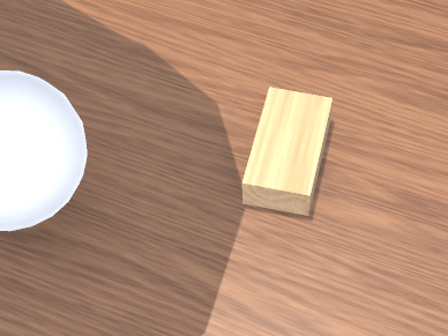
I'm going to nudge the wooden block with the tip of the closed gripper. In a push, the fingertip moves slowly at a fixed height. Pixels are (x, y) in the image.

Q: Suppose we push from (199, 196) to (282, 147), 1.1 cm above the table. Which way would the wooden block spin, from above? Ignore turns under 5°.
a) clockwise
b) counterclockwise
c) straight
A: b
